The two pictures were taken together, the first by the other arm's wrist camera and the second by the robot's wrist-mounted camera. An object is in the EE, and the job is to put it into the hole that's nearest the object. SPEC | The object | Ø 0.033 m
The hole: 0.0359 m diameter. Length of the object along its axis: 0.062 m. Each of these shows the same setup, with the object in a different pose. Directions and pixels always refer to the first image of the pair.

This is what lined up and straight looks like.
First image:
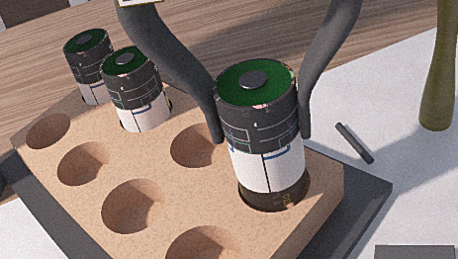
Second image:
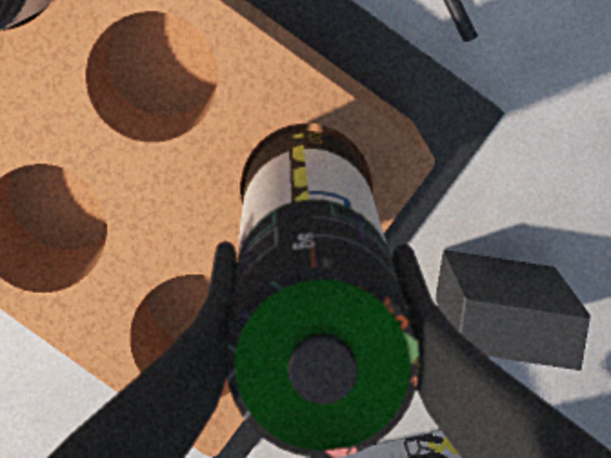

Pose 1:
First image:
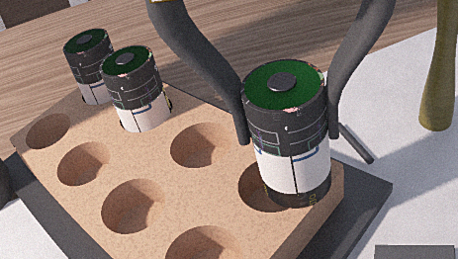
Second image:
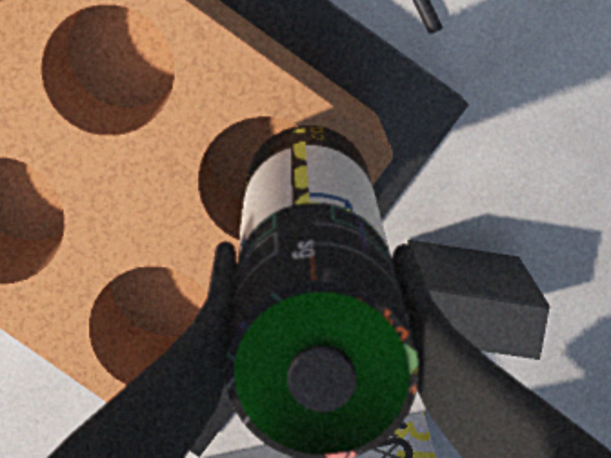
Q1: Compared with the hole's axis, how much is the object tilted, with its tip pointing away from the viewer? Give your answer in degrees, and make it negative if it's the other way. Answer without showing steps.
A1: 2

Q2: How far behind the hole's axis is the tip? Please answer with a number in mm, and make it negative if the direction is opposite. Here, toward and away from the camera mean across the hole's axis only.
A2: -1.9

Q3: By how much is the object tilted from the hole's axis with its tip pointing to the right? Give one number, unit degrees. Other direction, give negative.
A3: 1
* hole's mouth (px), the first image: x=273, y=182

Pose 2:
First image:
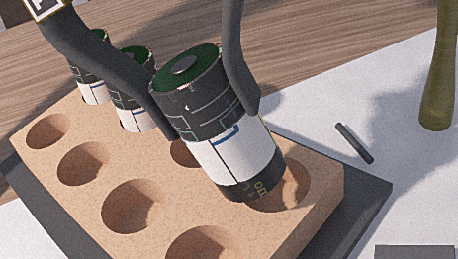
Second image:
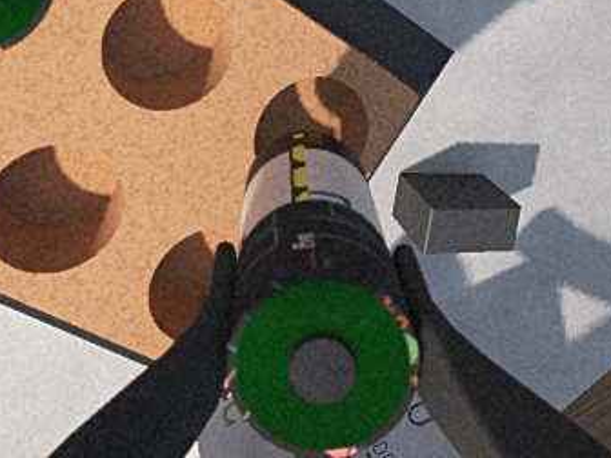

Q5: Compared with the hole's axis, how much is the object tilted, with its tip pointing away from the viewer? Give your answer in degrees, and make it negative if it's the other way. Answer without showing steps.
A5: -8

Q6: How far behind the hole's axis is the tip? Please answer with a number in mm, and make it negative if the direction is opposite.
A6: -5.6

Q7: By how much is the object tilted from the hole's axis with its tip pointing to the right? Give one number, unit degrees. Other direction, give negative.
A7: 15
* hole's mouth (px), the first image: x=273, y=182

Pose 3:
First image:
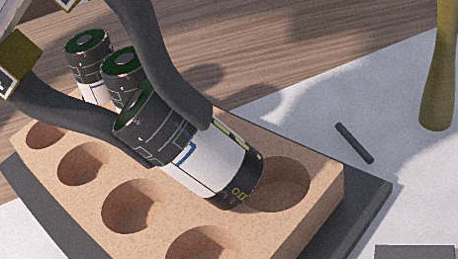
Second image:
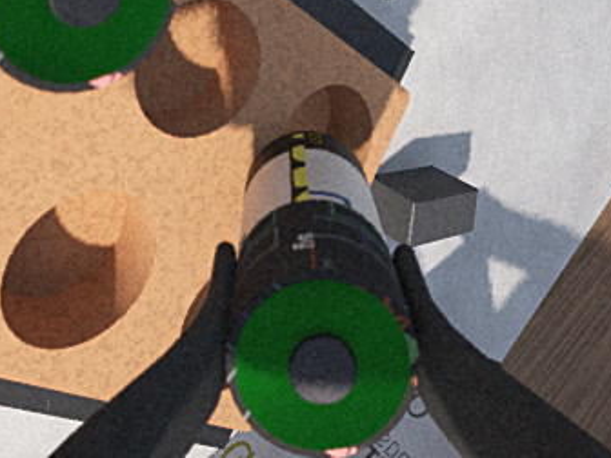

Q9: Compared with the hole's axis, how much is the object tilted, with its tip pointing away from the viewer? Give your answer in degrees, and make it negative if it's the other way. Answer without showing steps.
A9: -11

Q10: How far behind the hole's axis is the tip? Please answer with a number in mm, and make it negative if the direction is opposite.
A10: -1.4

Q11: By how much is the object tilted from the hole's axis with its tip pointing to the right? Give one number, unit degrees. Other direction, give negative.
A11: 33
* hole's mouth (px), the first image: x=273, y=182
